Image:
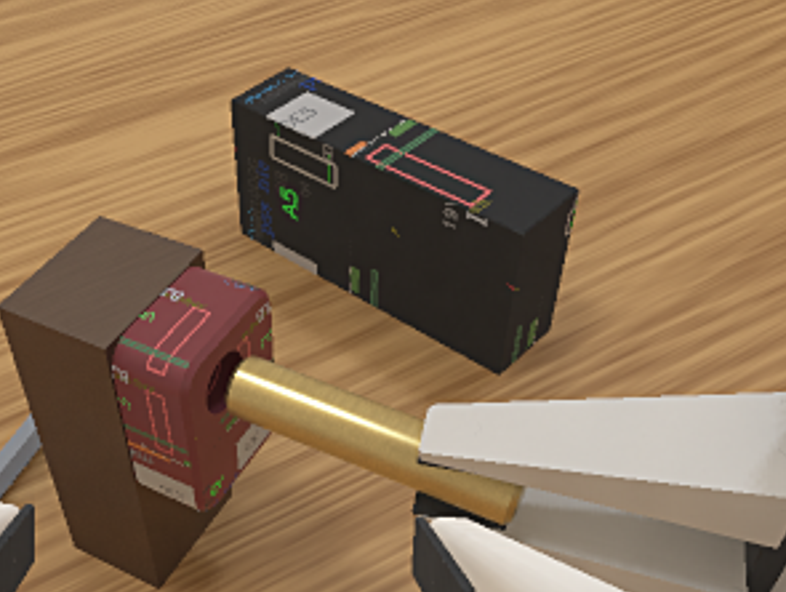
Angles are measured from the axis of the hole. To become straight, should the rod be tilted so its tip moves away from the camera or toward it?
It should be tilted so its tip moves away from the camera.
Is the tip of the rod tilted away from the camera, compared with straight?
No
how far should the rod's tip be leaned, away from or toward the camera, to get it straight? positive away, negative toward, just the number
+4°
